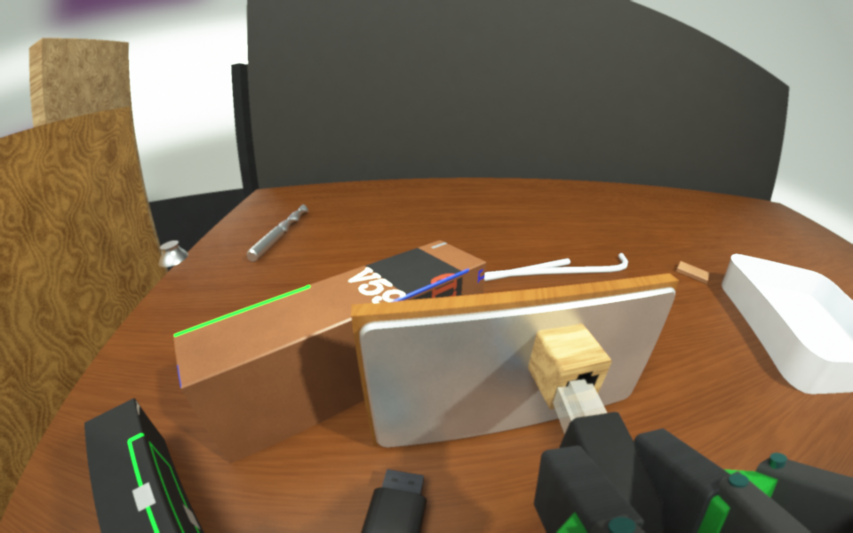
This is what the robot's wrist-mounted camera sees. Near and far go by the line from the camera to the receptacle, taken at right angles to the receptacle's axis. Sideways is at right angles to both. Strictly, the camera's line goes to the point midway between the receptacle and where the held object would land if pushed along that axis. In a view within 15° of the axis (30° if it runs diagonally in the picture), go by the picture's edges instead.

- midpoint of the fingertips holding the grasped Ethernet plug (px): [603, 468]

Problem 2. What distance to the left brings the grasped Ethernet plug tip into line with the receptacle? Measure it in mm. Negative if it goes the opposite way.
-3.4

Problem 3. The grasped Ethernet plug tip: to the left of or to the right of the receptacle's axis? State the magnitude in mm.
left, 3.4 mm
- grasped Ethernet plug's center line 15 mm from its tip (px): [588, 429]

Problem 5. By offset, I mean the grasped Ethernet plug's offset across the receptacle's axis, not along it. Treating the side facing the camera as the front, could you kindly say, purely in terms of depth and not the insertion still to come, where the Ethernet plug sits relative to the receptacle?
In front of it

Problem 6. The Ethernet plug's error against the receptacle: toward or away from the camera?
Toward
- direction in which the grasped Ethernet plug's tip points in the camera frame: [0.00, -0.42, 0.91]

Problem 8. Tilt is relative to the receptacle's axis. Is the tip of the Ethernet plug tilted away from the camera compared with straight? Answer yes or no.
yes

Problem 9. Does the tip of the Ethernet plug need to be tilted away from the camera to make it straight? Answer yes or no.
no
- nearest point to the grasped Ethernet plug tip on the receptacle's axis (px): [583, 390]

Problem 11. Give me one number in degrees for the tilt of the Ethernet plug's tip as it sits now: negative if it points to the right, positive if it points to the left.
-5°

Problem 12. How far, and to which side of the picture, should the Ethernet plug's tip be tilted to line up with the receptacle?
5° to the left
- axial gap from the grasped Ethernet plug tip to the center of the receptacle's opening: 2.2 mm
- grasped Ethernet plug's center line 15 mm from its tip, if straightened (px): [594, 430]
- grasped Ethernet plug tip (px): [572, 392]
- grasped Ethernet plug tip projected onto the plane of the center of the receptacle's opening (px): [569, 387]
